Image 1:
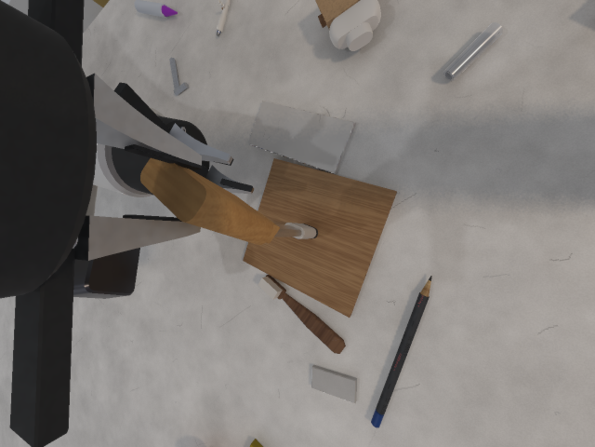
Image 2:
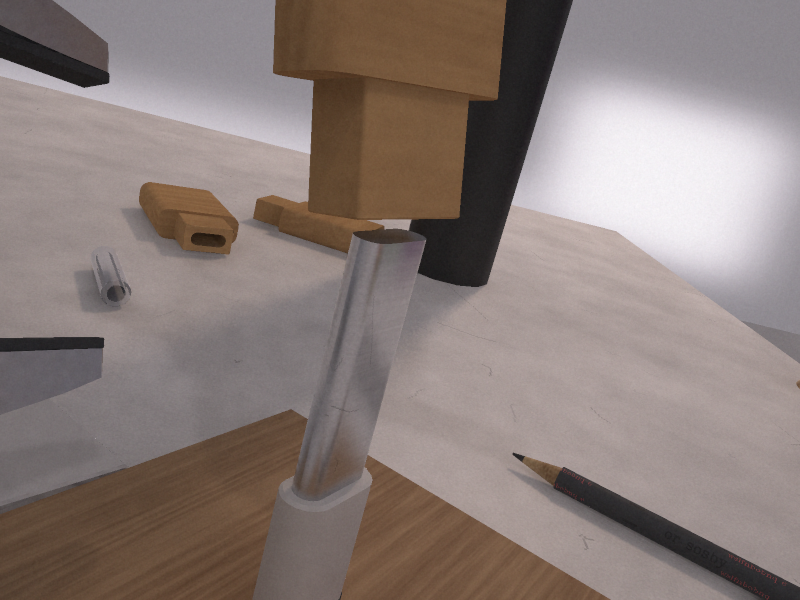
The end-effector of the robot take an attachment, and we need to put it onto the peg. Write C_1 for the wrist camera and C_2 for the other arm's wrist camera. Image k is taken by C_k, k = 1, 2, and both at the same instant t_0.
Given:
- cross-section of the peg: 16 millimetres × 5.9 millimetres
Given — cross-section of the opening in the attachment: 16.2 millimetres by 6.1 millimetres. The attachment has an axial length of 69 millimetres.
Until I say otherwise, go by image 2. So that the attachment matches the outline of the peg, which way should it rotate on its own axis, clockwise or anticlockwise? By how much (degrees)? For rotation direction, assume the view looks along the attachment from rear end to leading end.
Anticlockwise, 12°
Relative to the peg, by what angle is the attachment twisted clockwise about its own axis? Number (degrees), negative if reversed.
12
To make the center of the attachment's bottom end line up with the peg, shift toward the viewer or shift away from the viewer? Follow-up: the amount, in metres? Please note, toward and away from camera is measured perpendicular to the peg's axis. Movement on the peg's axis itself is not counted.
Toward, 0.0028 m
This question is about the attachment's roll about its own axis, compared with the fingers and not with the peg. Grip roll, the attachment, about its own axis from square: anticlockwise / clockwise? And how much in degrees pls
Clockwise, 32°
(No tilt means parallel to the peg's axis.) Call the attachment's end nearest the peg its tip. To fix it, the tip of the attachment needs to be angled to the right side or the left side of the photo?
It needs to be angled to the left side.
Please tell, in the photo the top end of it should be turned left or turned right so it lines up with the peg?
right
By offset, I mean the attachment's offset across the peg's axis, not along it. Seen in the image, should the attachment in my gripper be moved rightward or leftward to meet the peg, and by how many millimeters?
Rightward, 1.6 mm
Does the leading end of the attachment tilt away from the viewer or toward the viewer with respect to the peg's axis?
Toward
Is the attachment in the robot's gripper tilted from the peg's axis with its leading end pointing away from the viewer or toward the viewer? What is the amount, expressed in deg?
Toward, 7°
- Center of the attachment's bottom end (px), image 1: (262, 226)
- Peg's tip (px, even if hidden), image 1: (261, 230)
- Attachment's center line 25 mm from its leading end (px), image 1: (239, 216)
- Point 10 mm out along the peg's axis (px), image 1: (252, 229)
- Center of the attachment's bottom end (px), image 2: (385, 215)
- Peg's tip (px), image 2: (391, 236)
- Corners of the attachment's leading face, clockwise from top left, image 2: (305, 211), (407, 211), (461, 218), (358, 220)
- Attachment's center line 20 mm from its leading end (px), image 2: (394, 83)
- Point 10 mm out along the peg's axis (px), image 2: (407, 172)
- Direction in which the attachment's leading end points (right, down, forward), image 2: [-0.07, 0.98, 0.19]
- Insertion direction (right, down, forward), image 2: [-0.25, 0.92, 0.29]
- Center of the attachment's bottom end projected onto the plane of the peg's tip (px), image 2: (382, 229)
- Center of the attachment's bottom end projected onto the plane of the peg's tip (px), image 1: (264, 226)
